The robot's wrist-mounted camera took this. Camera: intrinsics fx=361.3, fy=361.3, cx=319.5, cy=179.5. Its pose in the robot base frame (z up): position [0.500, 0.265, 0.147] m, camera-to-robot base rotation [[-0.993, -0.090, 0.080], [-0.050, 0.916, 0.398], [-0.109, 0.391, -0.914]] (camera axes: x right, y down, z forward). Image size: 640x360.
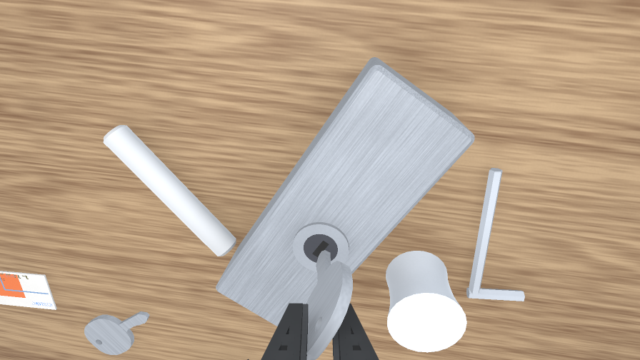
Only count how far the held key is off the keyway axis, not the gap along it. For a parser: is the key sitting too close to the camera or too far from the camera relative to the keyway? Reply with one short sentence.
It is too far from the camera.
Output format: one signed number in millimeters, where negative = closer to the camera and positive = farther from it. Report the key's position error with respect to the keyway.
2
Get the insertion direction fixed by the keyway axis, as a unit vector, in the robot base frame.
[0.00, 0.00, -1.00]
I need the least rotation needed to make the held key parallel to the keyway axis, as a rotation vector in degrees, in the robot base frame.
[-8, 6, 0]
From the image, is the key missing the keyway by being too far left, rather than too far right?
No
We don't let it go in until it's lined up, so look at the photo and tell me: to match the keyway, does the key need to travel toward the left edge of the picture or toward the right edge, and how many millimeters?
Toward the left edge, 1 mm
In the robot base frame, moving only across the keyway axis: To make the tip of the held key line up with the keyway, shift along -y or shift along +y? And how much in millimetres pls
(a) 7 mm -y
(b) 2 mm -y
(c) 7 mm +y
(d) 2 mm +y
b
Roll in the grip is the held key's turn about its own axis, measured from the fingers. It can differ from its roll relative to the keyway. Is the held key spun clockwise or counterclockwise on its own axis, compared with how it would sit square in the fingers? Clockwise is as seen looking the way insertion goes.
Clockwise
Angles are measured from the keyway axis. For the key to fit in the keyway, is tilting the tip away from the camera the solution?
No
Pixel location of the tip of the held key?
(322, 254)
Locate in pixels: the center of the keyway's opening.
(320, 249)
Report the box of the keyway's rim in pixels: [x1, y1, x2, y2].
[312, 240, 329, 257]
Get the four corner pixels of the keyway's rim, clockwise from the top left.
(323, 240), (329, 244), (318, 257), (312, 253)
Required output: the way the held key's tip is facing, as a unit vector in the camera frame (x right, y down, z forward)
[0.00, -0.27, 0.96]
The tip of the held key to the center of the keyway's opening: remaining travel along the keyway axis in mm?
0 mm
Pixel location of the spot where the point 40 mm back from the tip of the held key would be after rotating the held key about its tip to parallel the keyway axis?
(307, 338)
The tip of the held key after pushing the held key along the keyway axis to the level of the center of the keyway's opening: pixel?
(322, 254)
